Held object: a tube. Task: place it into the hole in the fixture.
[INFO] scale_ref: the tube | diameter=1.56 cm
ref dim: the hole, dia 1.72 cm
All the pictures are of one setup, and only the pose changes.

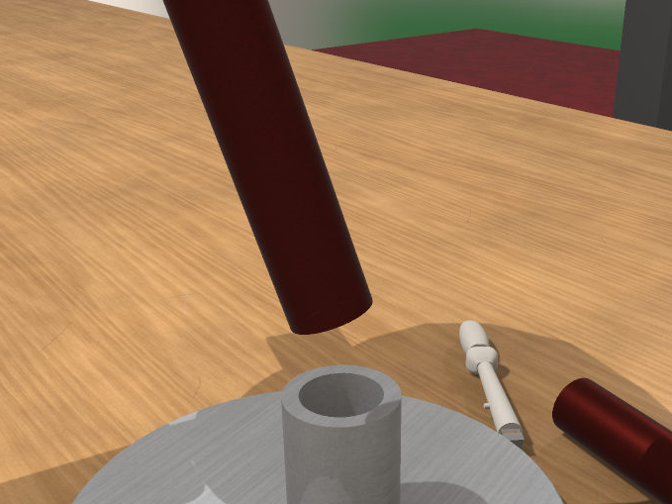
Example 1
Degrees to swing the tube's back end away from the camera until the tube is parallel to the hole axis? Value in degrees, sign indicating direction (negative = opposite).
-6
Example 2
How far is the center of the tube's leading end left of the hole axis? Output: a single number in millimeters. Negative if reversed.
1
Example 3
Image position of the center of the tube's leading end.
(331, 314)
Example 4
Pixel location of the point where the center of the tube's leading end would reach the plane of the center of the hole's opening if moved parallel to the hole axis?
(334, 423)

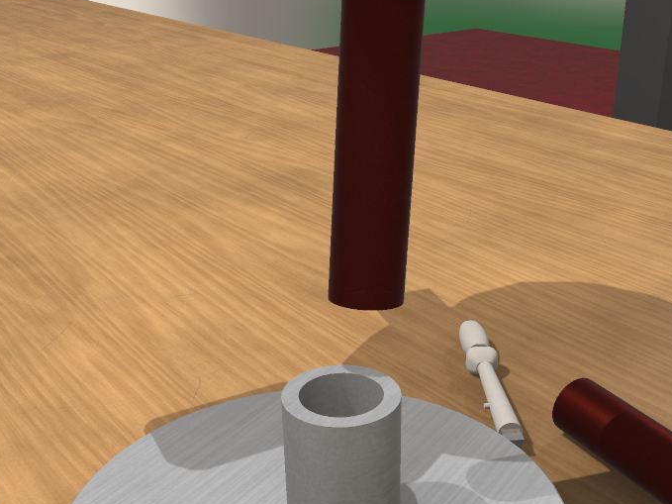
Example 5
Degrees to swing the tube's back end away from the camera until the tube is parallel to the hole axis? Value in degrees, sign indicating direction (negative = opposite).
-9
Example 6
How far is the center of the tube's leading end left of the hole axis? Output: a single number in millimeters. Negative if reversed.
-5
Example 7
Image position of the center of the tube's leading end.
(365, 299)
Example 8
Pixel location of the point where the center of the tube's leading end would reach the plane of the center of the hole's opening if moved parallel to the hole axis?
(366, 365)

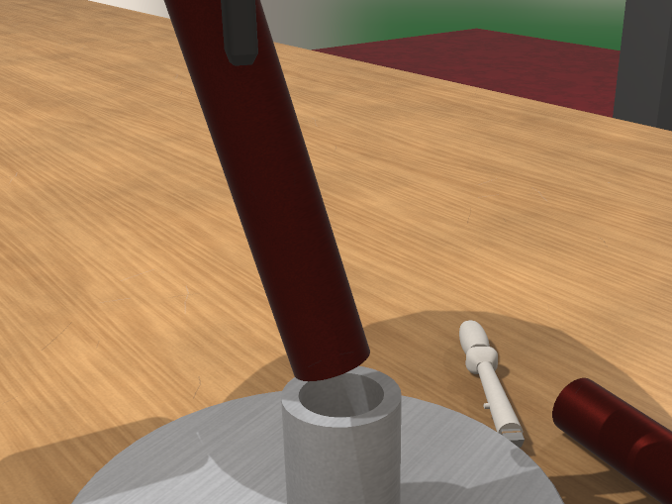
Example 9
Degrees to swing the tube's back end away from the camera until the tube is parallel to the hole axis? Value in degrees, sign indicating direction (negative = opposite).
-7
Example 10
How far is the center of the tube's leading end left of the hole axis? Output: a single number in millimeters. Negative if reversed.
2
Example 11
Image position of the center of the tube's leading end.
(332, 362)
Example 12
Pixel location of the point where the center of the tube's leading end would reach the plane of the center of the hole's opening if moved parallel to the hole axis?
(332, 398)

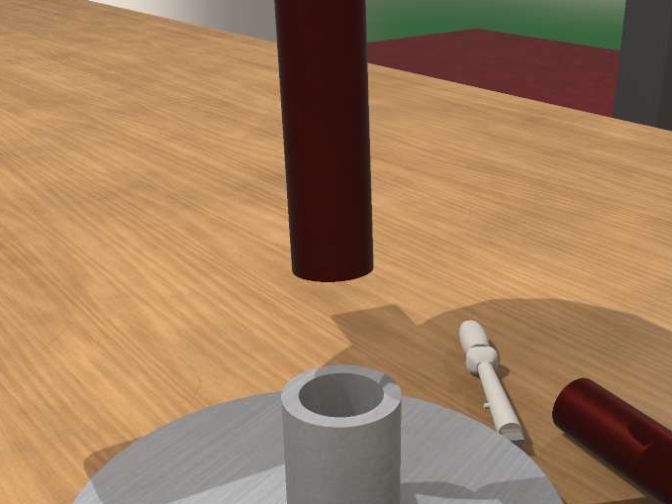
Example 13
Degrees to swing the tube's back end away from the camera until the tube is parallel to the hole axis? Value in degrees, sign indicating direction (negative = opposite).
-4
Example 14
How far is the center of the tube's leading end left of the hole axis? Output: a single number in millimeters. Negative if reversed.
1
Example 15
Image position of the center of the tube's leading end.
(332, 268)
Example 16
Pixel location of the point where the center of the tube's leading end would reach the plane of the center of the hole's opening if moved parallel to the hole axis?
(335, 387)

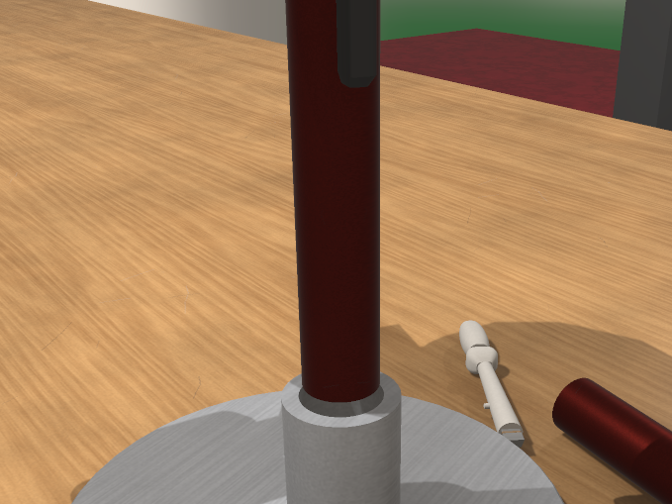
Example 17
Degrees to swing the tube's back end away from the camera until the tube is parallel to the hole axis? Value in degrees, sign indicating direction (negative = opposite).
0
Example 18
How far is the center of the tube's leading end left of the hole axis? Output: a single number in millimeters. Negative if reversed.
0
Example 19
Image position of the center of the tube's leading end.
(341, 382)
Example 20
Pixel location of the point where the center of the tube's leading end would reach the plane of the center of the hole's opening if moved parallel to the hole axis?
(341, 394)

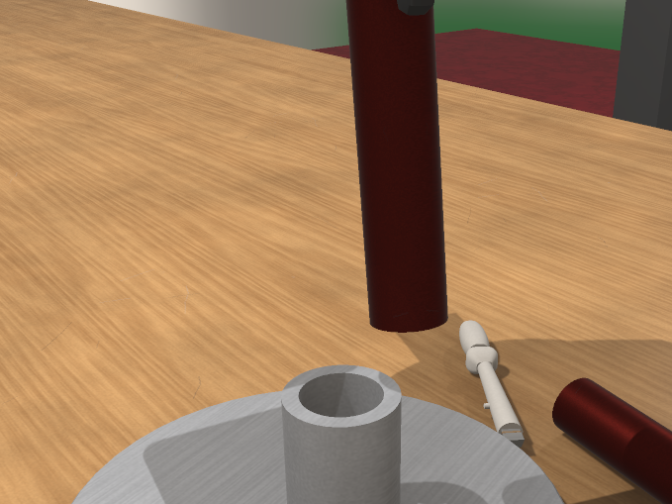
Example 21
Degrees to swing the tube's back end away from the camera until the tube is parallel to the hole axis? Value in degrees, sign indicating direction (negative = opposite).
-9
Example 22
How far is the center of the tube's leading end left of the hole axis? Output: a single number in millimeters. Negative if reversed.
-13
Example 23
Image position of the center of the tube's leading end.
(408, 319)
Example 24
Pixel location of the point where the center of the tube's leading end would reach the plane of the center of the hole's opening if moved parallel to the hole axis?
(407, 382)

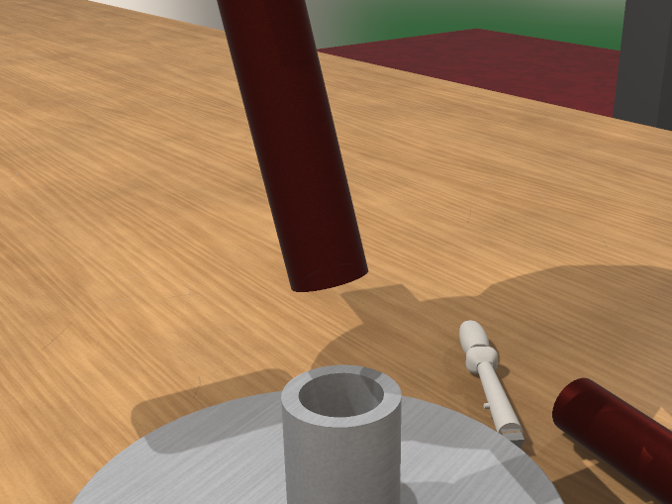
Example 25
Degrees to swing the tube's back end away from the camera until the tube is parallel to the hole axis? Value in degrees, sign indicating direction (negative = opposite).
-12
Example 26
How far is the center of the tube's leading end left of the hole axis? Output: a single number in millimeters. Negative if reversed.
2
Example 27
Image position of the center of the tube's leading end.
(329, 279)
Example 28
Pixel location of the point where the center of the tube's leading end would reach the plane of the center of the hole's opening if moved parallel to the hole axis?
(332, 378)

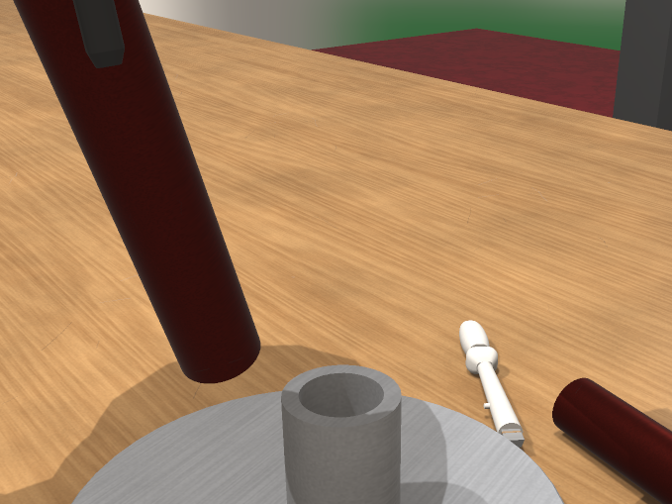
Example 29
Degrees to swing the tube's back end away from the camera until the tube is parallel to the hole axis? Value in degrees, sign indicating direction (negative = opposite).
16
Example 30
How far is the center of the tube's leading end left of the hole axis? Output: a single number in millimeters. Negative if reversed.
23
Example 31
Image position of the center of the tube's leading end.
(220, 352)
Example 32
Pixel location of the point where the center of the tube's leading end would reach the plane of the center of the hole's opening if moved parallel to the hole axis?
(225, 411)
